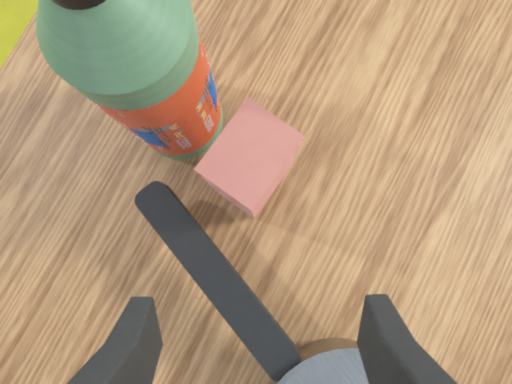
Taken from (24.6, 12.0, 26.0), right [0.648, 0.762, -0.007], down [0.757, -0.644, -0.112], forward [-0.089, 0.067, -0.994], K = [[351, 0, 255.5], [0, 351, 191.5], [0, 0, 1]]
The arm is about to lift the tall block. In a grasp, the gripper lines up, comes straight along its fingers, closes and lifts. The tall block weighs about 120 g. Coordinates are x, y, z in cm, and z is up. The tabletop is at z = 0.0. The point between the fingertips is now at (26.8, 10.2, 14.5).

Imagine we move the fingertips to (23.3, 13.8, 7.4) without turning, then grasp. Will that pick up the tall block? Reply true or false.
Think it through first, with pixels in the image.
Open fingertips: (207, 190) and (328, 189)
Their height above the table: 7.4 cm
Way in: a finger hits the tall block at (203, 177).
Answer: false
